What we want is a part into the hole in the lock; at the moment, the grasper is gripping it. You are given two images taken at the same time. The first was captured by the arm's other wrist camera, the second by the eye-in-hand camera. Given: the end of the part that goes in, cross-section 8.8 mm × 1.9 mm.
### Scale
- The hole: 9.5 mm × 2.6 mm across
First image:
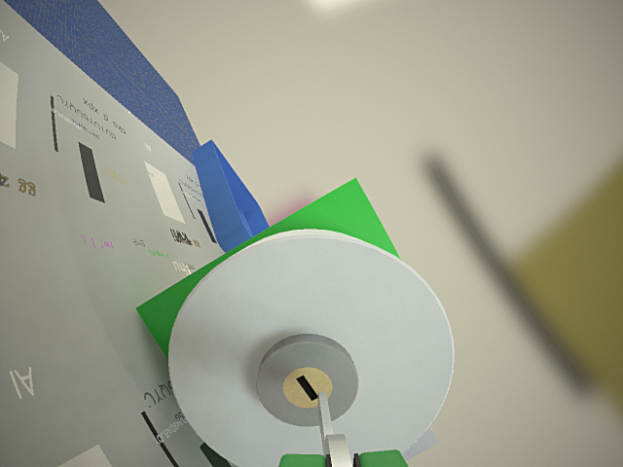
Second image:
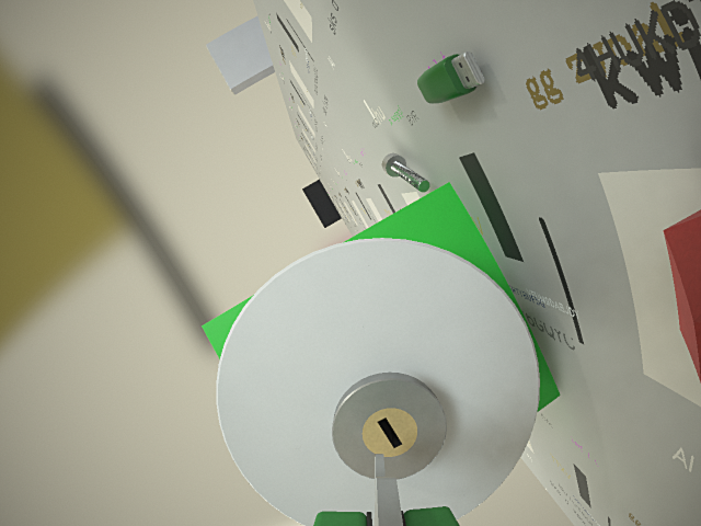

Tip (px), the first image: (321, 399)
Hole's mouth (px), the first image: (307, 388)
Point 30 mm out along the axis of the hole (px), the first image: (310, 454)
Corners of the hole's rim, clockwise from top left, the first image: (295, 378), (303, 374), (319, 397), (311, 401)
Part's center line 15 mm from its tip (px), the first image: (326, 433)
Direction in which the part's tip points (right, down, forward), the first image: [-0.05, -0.07, 1.00]
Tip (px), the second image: (378, 458)
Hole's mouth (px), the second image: (390, 433)
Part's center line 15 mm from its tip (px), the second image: (380, 490)
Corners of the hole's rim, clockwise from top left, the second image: (377, 421), (385, 417), (402, 444), (394, 448)
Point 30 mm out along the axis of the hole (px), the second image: (401, 494)
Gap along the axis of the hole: 10.0 mm
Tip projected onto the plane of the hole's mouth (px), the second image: (377, 441)
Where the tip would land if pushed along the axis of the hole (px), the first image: (319, 381)
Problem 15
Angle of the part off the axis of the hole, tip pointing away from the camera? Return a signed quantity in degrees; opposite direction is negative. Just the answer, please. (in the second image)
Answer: +1
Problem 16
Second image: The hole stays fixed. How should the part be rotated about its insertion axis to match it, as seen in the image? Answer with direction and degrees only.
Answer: counterclockwise 30 degrees
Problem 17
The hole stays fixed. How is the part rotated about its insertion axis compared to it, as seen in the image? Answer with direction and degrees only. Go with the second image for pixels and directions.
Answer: clockwise 30 degrees
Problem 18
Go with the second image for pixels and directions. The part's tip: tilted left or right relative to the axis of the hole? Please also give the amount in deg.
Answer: 1 degree right
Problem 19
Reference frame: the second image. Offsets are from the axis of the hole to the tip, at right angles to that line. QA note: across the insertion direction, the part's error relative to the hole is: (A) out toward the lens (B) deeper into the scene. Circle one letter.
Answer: B
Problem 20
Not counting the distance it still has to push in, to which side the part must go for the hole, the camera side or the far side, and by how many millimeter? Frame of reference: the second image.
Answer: To the camera side, 1.9 mm.
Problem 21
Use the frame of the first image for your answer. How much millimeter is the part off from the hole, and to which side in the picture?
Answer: 3.6 mm to the right
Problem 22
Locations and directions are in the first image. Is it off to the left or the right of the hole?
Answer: right
